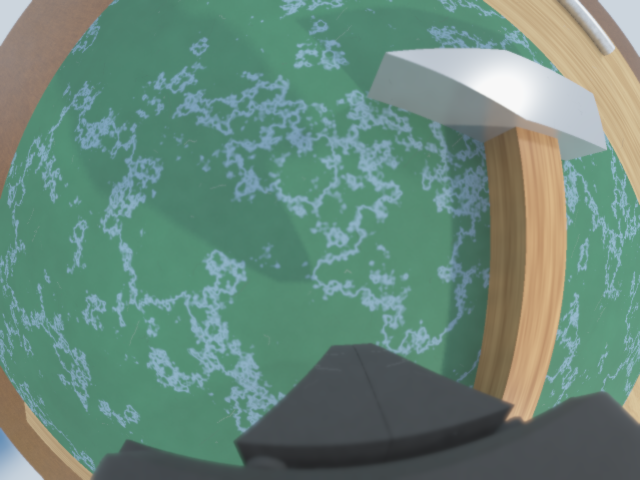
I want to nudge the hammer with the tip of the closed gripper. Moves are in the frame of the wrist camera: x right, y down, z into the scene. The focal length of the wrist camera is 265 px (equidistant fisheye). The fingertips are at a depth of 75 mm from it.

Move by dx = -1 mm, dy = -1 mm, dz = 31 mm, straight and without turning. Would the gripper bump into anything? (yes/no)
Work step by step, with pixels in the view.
Path of the gripper's tip: (350, 352) to (340, 319)
Height above the table: 17 mm to -14 mm
After 18 mm, a finger hits the table at (344, 337).
Answer: yes

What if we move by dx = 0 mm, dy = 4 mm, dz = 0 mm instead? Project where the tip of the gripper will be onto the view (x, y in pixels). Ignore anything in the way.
(350, 362)
